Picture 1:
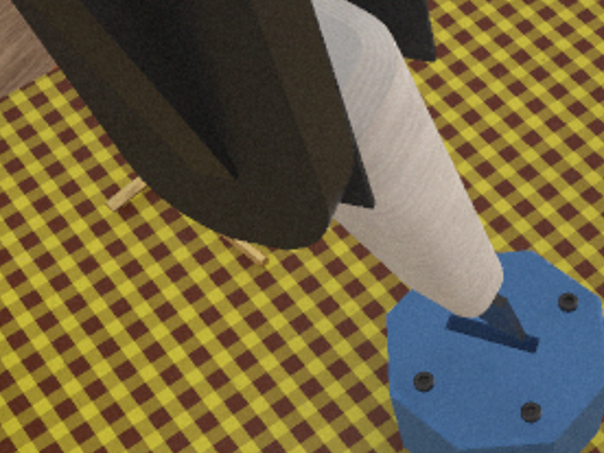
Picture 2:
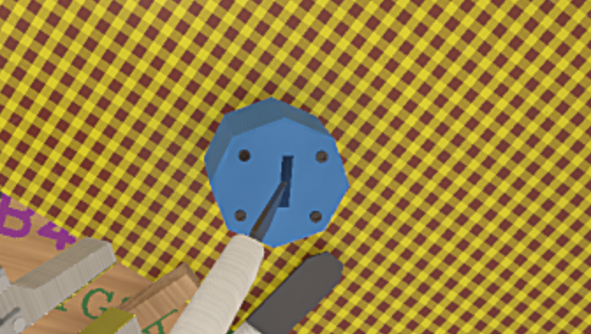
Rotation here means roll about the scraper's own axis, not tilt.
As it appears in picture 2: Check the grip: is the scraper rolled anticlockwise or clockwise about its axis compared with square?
clockwise

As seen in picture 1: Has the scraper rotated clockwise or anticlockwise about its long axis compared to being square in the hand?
clockwise

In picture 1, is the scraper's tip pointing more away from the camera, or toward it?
away

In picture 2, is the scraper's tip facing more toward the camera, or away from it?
away
